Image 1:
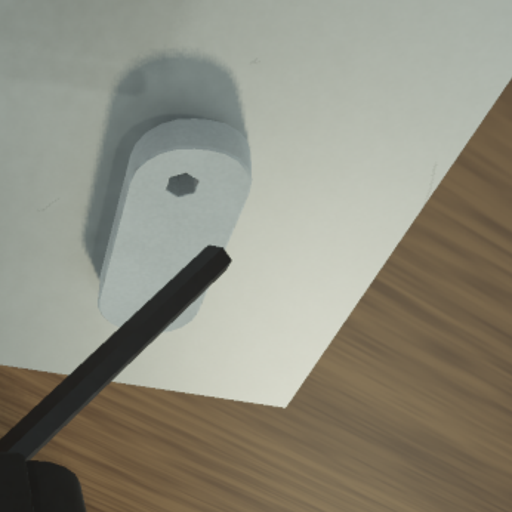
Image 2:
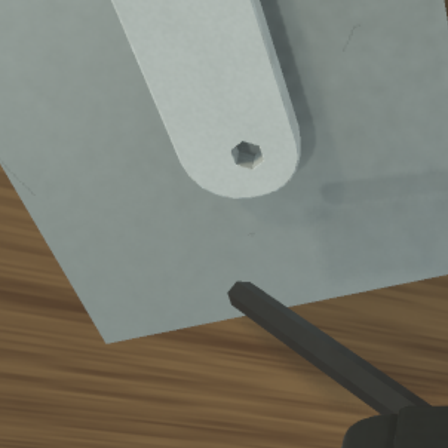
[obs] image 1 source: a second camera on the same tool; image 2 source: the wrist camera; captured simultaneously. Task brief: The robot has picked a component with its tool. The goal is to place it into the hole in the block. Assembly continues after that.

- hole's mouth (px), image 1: [182, 185]
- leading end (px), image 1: [218, 256]
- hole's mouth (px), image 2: [247, 155]
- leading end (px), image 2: [239, 292]
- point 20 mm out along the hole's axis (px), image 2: [239, 213]
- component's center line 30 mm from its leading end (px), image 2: [350, 371]
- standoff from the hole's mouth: 25.9 mm
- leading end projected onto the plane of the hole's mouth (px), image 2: [250, 210]
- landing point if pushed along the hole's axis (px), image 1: [217, 137]
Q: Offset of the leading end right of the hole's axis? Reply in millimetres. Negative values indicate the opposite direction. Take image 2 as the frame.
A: 1.6
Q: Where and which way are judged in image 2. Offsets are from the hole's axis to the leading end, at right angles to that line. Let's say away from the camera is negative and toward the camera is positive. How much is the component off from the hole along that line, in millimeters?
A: -10.8 mm
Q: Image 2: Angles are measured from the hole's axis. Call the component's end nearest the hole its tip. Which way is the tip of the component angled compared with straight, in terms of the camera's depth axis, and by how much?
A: Away from the camera, 16.2°
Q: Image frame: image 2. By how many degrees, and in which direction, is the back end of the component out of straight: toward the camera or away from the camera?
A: 16.2°, toward the camera
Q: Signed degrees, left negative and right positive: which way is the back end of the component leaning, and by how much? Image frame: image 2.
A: +29.8°
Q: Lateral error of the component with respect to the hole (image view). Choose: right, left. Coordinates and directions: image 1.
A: Right
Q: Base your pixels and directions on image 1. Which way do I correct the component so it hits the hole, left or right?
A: left
